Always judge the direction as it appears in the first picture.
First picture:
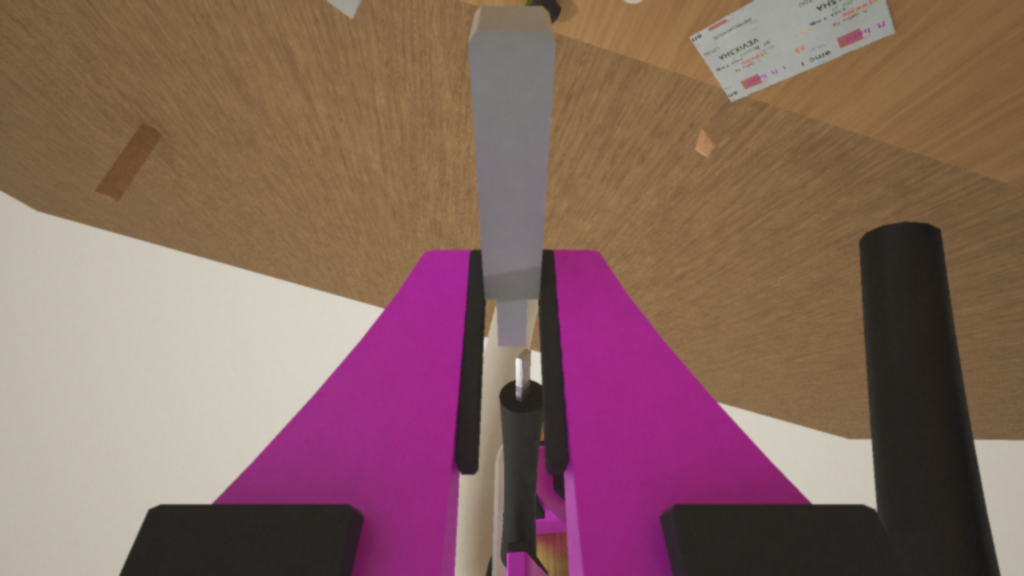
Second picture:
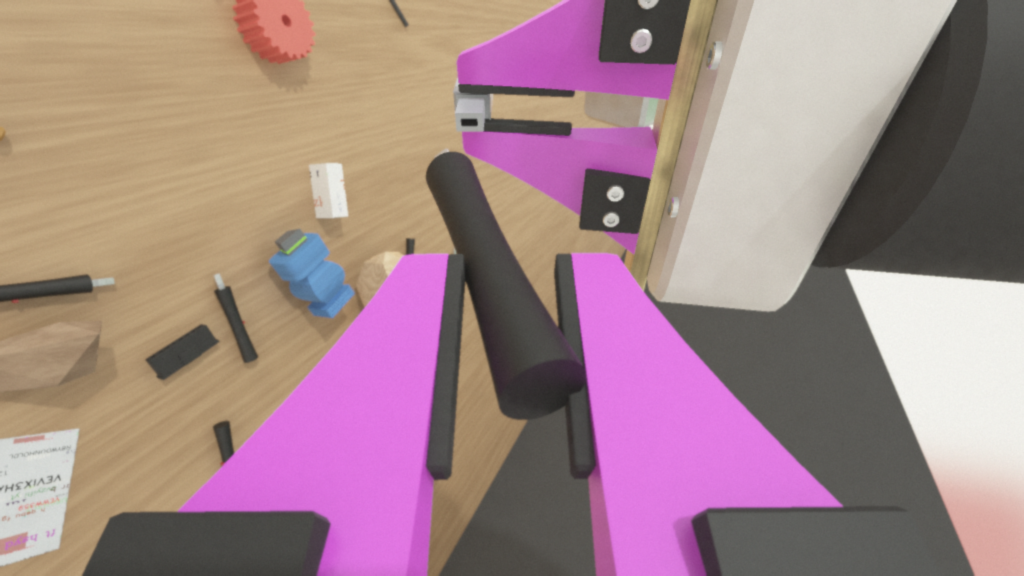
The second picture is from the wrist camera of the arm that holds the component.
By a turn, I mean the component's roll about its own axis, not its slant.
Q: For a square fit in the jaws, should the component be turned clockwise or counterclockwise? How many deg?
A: counterclockwise, 30°
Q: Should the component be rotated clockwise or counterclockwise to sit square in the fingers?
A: counterclockwise
